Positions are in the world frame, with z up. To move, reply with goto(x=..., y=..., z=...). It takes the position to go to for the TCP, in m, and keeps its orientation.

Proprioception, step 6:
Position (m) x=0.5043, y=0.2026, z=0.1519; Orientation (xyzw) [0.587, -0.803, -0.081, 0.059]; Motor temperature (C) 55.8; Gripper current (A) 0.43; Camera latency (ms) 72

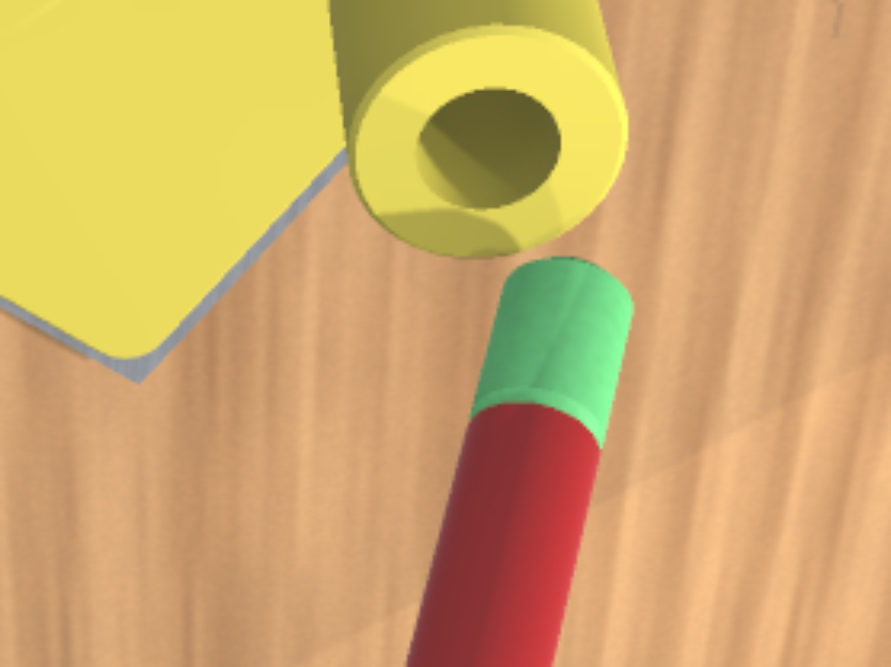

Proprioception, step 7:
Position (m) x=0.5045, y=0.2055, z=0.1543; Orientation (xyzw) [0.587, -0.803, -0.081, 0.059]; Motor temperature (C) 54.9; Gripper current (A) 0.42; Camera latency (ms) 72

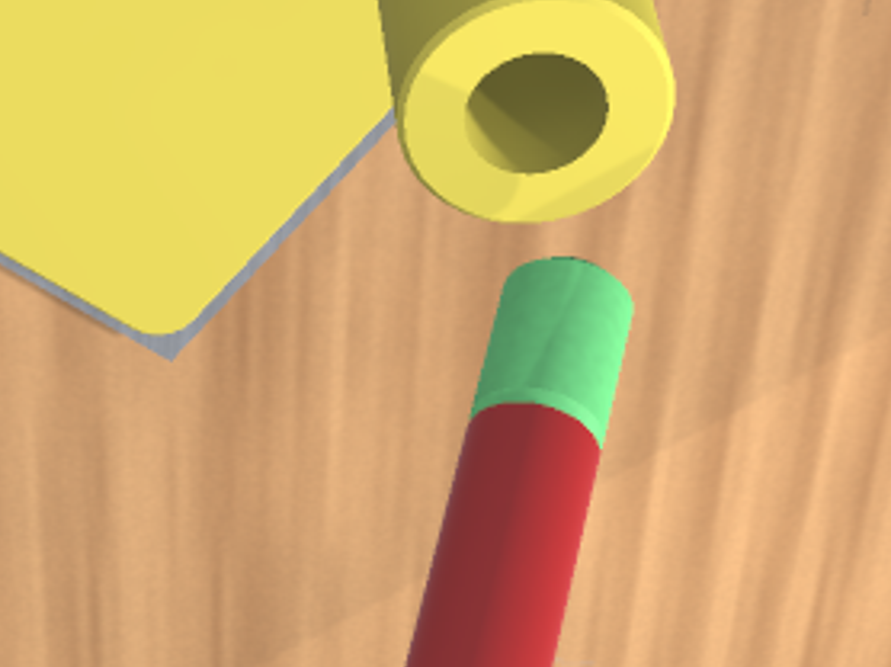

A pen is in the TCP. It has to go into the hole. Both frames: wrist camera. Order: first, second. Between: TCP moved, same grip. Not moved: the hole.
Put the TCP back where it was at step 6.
goto(x=0.5043, y=0.2026, z=0.1519)
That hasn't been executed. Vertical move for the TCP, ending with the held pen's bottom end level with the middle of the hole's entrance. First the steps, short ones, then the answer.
Now at x=0.5045, y=0.2055, z=0.1543
Move by x=0.0000, y=0.0000, z=-0.0051
x: 0.5045 + 0.0000 = 0.5045
y: 0.2055 + 0.0000 = 0.2055
z: 0.1543 - 0.0051 = 0.1492
Answer: goto(x=0.5045, y=0.2055, z=0.1492)
